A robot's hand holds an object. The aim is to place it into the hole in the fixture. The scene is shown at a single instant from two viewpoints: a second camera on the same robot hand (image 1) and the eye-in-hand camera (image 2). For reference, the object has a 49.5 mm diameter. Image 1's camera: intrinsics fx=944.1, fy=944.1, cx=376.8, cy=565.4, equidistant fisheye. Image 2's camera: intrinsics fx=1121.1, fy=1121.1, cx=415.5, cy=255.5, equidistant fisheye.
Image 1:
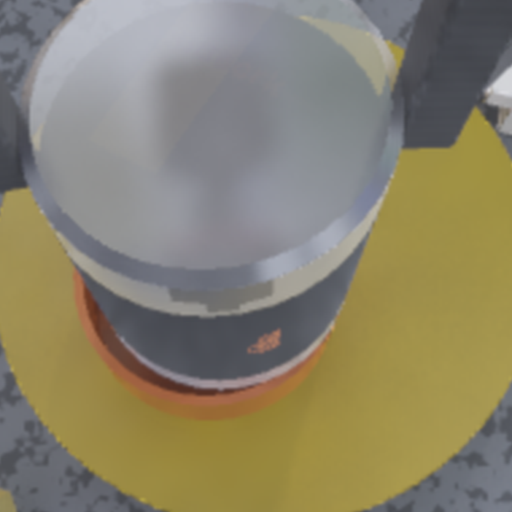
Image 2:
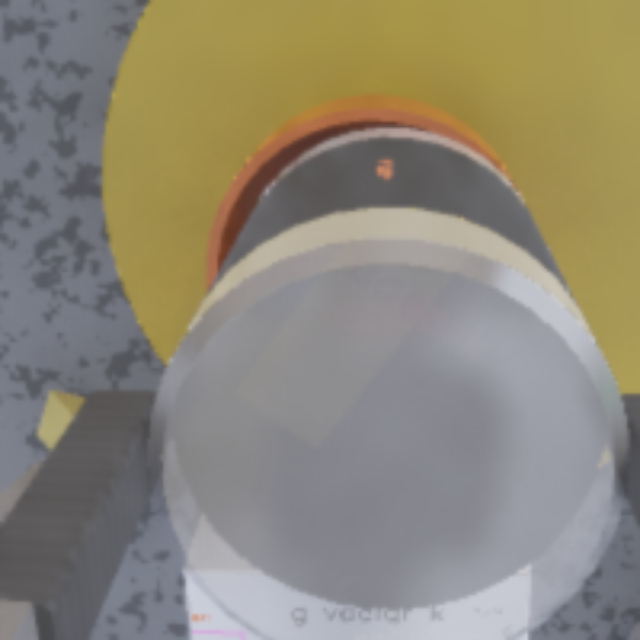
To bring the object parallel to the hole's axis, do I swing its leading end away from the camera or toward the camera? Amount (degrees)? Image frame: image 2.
away, 0.5 degrees

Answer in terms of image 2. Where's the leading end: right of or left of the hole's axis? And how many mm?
right, 3.0 mm

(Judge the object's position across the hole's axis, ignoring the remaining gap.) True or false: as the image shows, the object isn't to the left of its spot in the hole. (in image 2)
True

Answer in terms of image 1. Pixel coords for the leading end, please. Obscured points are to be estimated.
(223,269)

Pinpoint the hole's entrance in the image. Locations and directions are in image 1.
(208,271)

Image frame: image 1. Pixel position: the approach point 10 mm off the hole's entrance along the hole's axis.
(206,255)

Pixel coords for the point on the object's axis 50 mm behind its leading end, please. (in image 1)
(215,173)

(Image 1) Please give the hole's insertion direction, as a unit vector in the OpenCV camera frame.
[-0.14, -0.01, 0.99]

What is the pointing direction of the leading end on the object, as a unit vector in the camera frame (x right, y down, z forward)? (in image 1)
[-0.13, -0.02, 0.99]

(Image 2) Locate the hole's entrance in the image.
(372,276)

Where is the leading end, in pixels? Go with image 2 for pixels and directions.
(391,277)

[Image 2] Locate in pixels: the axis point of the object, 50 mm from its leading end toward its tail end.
(389,392)

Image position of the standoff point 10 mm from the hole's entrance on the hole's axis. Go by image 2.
(372,293)

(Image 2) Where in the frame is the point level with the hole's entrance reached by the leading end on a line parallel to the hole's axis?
(391,276)

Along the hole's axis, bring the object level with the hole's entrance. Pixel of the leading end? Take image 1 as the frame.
(223,269)
